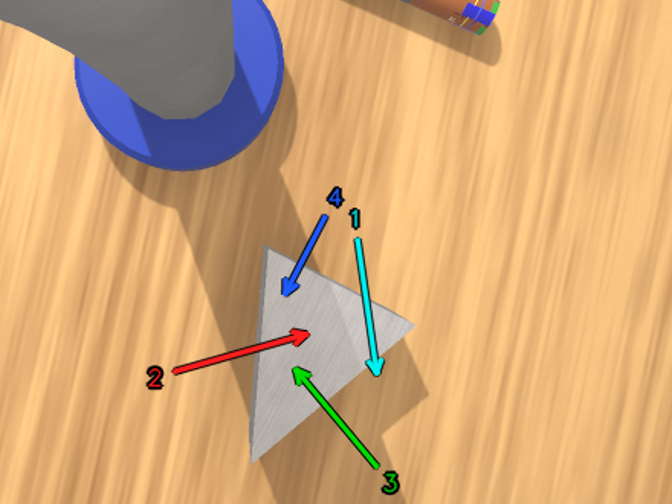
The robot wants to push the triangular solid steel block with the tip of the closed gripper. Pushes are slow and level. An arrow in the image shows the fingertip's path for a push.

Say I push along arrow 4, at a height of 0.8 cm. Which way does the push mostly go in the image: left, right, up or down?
down

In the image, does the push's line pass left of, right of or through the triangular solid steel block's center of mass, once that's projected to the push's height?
Left of it

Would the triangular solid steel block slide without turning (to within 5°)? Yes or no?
No
